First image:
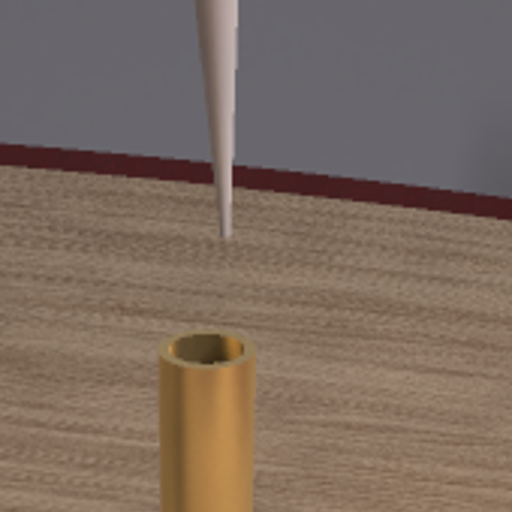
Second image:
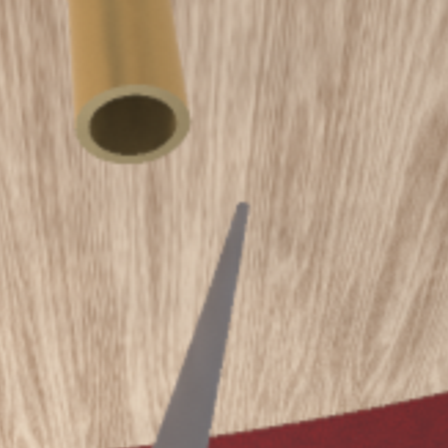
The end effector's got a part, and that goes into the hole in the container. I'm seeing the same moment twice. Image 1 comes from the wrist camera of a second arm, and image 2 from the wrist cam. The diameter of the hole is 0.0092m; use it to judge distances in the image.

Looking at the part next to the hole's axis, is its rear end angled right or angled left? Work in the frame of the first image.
Left
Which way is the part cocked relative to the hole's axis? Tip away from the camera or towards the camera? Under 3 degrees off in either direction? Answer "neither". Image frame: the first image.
Away
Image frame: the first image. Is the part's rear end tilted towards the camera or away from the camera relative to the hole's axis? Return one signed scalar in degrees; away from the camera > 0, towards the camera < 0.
-18.1
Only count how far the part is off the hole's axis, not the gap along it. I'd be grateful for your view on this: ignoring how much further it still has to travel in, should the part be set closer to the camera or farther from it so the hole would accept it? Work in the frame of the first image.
closer
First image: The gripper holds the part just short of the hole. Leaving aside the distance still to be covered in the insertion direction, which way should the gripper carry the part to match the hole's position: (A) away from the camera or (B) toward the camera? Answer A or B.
B
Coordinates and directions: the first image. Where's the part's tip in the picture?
(225, 234)
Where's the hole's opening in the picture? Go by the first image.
(206, 348)
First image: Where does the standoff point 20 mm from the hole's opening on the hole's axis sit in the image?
(207, 191)
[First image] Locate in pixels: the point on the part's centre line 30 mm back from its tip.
(217, 24)
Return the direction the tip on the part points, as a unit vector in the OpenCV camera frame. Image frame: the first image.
[0.01, 0.68, 0.73]
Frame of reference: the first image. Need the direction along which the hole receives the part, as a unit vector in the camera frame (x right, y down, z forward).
[-0.03, 0.88, 0.48]
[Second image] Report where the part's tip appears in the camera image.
(243, 206)
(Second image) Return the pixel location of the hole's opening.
(132, 125)
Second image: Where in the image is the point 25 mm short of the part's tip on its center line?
(189, 413)
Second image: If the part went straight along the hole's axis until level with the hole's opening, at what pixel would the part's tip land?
(227, 126)
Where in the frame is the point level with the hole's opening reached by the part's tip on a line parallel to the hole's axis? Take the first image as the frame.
(224, 318)
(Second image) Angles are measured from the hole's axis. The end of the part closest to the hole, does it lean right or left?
It leans right.
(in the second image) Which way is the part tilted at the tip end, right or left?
Right
